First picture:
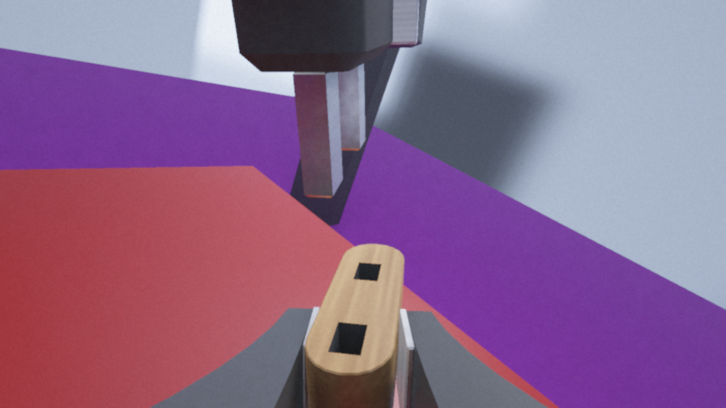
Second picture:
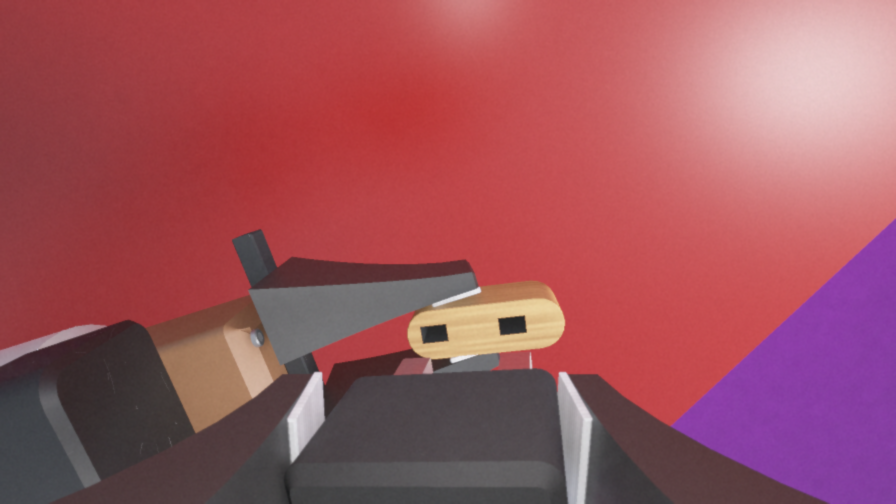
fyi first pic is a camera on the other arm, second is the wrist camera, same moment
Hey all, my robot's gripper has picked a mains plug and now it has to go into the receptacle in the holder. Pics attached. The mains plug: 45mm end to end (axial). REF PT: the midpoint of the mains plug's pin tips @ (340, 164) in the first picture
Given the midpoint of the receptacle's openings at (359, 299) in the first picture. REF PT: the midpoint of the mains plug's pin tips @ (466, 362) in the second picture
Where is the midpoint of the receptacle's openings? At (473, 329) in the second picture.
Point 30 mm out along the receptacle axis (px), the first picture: (359, 145)
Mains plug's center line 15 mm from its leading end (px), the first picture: (336, 70)
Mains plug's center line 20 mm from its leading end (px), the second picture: (450, 413)
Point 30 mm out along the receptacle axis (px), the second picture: (468, 382)
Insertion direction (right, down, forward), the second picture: [0.08, -0.22, 0.97]
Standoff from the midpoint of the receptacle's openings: 26.7 mm
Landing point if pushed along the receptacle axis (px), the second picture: (470, 319)
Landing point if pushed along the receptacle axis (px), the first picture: (343, 298)
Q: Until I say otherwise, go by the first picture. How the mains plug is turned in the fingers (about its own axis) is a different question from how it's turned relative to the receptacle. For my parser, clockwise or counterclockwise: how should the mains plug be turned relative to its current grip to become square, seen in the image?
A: clockwise
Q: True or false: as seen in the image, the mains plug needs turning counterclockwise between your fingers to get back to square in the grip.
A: False
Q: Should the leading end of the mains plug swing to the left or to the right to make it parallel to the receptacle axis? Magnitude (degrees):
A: 1° left
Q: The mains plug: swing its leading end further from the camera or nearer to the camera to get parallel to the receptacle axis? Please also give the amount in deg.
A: 5° nearer
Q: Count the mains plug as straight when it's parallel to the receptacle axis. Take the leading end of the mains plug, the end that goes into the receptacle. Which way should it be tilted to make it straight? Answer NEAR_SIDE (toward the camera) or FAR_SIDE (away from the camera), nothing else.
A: NEAR_SIDE
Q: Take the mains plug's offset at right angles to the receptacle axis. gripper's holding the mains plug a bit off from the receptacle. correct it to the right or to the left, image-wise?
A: to the right
